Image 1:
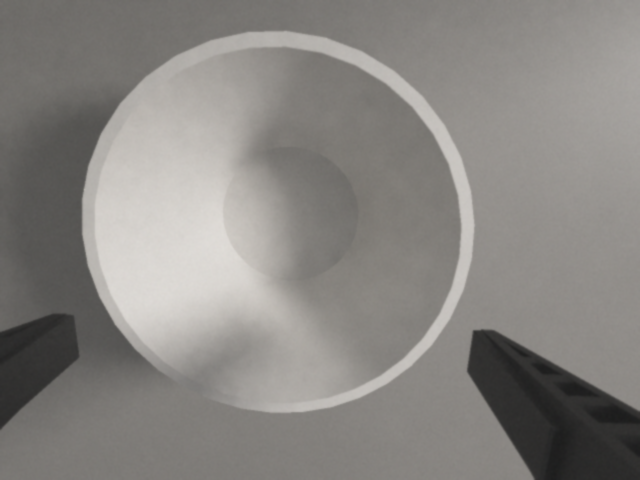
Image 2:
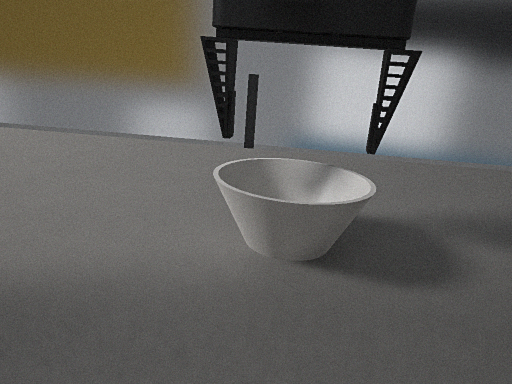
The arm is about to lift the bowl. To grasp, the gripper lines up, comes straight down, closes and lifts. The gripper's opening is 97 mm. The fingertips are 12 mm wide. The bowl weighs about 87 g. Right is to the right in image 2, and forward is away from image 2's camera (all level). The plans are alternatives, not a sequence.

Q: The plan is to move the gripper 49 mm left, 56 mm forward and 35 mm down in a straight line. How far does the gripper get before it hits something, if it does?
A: About 45 mm

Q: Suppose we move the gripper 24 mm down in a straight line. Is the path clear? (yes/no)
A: no

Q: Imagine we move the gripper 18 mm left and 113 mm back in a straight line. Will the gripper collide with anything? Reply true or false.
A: false

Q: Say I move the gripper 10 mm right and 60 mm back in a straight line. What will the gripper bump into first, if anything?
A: Nothing

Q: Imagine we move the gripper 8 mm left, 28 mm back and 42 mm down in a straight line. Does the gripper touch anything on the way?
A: Yes.
